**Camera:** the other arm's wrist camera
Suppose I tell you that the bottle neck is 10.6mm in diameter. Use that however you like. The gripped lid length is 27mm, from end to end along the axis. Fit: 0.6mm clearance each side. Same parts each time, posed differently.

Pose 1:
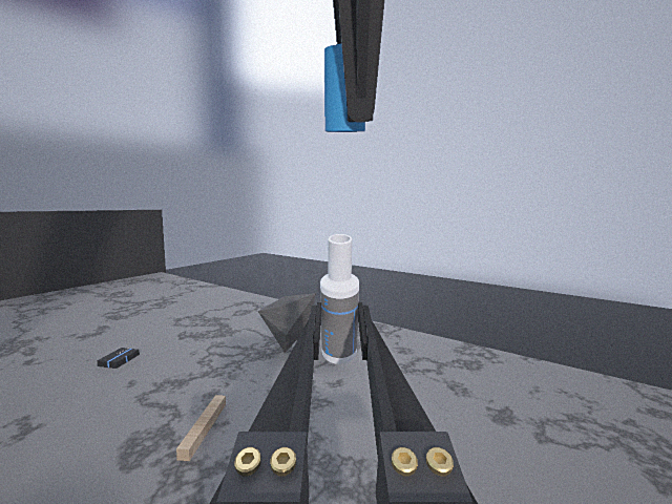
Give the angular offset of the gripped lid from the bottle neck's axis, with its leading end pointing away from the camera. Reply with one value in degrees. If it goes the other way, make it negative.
-6.8
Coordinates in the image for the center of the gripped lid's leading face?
(345, 131)
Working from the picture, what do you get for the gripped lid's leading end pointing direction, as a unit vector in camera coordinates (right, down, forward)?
[0.01, 0.95, 0.33]

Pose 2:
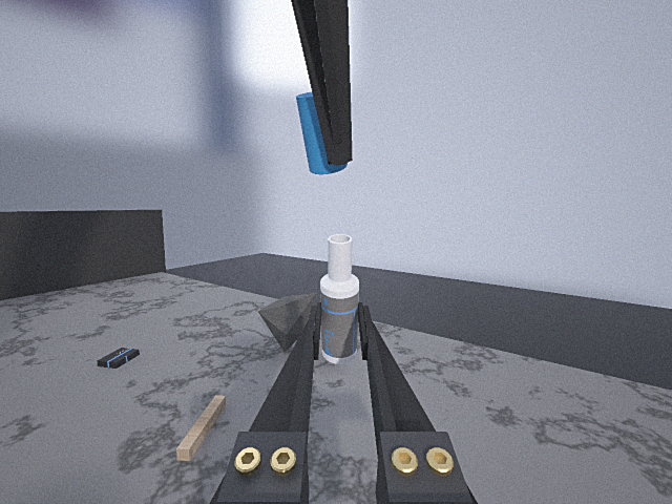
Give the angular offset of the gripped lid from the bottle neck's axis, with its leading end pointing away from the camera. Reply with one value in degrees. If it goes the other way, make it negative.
6.7
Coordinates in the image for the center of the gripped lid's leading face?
(328, 167)
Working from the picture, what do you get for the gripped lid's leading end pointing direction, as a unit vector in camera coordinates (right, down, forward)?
[0.13, 0.83, 0.53]

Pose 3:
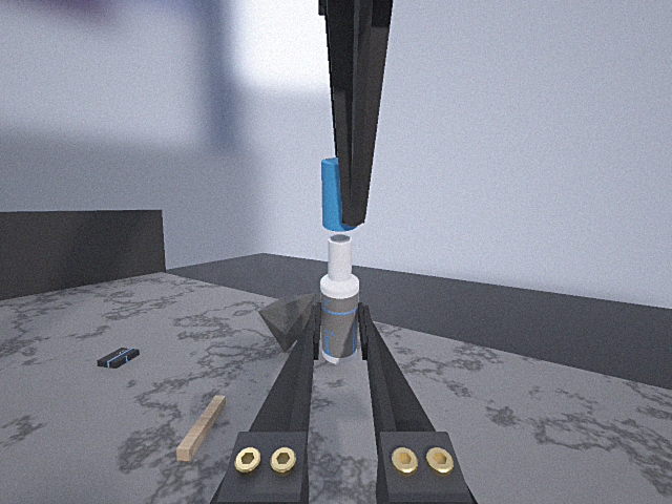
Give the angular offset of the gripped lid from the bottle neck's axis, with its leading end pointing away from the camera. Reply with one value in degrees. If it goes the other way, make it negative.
0.0
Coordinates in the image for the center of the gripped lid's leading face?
(340, 225)
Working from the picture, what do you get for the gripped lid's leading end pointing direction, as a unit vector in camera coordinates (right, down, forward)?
[0.00, 0.90, 0.44]

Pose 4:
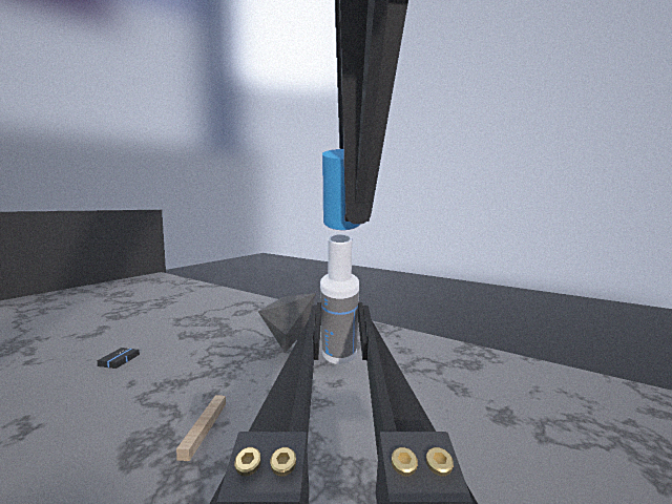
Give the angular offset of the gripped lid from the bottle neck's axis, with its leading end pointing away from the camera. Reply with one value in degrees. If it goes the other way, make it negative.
4.0
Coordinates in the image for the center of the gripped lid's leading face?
(342, 222)
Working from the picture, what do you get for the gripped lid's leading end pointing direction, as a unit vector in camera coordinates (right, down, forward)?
[-0.01, 0.87, 0.50]

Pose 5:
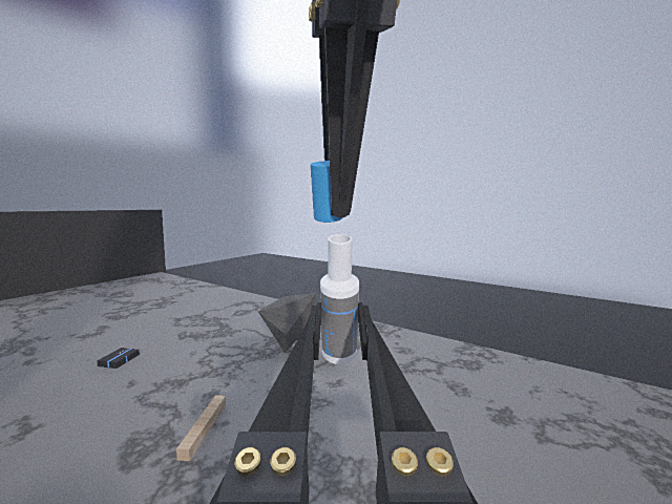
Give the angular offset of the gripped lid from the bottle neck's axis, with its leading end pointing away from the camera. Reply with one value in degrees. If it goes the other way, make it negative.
-0.9
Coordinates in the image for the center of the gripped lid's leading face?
(328, 217)
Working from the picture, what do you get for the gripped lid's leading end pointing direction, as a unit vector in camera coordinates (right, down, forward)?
[0.04, 0.91, 0.42]

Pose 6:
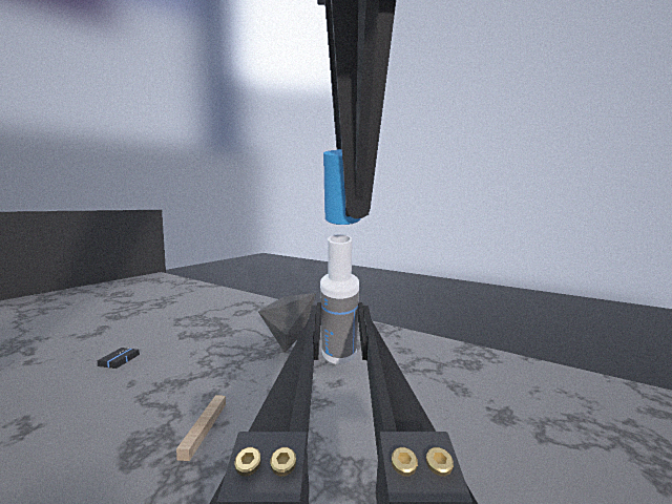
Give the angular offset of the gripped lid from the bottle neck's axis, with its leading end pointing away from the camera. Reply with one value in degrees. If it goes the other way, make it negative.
-0.2
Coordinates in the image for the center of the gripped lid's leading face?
(342, 218)
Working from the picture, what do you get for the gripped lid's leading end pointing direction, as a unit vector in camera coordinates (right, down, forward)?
[0.01, 0.90, 0.43]

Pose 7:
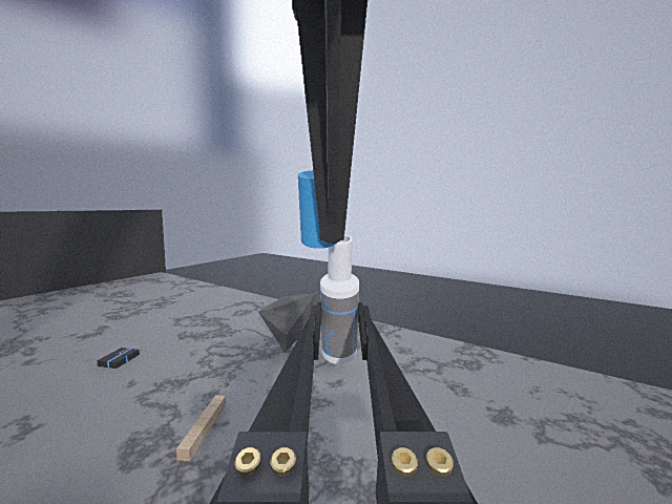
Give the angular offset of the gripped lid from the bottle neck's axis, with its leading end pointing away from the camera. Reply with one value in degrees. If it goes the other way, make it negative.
0.0
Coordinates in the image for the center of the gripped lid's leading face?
(319, 240)
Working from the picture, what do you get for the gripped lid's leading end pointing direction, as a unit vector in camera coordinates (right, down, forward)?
[0.00, 0.90, 0.44]

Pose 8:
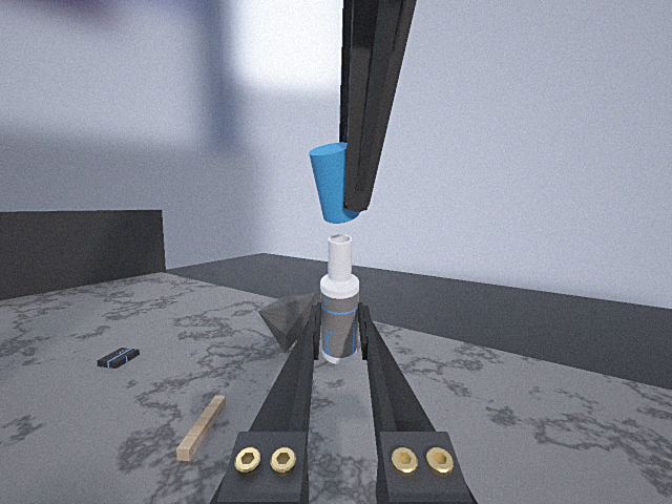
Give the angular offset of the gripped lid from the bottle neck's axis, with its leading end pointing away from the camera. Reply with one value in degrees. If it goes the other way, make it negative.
6.0
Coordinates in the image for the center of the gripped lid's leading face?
(341, 215)
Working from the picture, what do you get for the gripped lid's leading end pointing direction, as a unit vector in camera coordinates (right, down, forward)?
[0.18, 0.84, 0.52]
